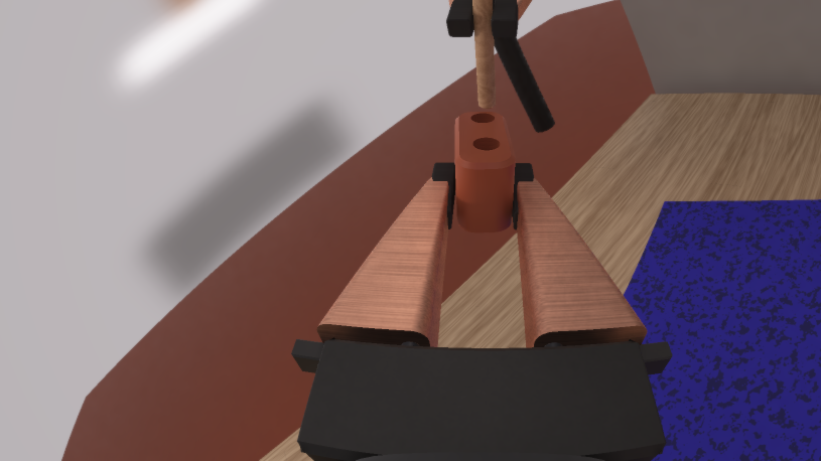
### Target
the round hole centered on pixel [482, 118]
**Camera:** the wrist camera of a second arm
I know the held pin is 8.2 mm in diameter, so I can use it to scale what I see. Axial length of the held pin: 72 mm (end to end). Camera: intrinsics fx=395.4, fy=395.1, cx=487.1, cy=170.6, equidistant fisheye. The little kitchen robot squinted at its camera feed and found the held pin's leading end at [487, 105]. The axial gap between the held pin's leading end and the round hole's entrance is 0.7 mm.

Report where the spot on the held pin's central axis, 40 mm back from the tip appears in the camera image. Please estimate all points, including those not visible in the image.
[483, 25]
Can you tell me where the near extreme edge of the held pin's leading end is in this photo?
[487, 108]
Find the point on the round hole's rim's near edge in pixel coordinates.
[482, 123]
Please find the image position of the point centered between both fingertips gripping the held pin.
[481, 28]
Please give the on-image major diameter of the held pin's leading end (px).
13 px
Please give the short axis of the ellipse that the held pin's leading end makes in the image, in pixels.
7 px
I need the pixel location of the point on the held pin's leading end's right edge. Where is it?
[493, 105]
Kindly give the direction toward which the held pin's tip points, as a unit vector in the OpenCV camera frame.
[0.04, 0.75, 0.66]
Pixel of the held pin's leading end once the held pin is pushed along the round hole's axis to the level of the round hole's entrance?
[487, 106]
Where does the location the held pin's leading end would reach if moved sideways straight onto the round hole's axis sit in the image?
[482, 116]
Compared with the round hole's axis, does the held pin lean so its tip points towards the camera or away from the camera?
Away
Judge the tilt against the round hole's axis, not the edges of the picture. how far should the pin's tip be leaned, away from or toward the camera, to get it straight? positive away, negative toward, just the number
-9°
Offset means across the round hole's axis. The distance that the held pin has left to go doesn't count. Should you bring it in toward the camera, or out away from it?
In toward the camera
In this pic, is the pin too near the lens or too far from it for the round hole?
Too far
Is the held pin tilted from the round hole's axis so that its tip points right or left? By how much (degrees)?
Right, 3°
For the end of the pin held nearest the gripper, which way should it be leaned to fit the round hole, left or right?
right
